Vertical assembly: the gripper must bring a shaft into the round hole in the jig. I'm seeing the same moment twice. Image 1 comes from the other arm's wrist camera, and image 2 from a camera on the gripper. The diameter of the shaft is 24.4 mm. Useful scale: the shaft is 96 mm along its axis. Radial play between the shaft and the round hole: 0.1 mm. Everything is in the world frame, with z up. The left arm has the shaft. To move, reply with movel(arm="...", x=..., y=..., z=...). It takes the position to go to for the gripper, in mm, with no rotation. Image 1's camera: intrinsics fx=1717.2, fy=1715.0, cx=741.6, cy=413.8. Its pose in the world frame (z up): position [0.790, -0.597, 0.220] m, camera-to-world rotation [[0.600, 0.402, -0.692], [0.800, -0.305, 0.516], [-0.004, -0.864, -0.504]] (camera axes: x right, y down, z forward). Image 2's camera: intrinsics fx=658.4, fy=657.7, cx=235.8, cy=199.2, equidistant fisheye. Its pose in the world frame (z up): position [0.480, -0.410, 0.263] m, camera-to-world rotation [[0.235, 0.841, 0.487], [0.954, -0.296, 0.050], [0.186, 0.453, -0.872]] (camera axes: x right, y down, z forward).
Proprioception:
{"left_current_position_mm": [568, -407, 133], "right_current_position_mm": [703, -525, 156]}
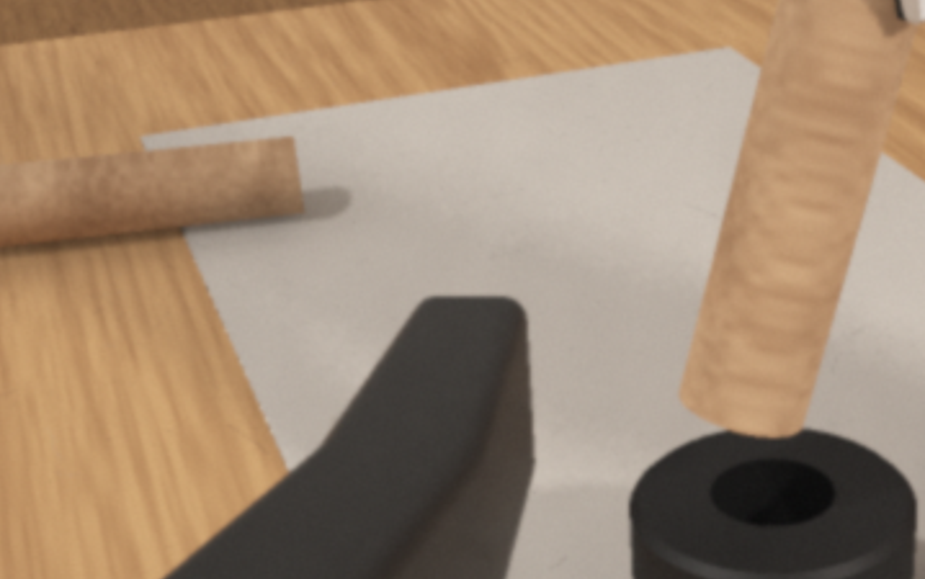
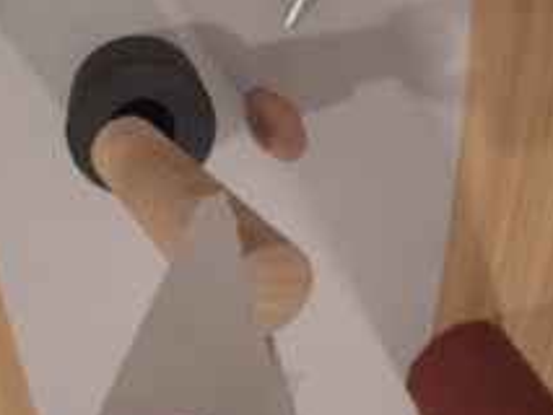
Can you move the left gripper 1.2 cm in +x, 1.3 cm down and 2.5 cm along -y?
movel(arm="left", x=580, y=-432, z=120)

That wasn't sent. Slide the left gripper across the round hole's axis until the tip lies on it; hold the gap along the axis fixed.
movel(arm="left", x=570, y=-401, z=133)
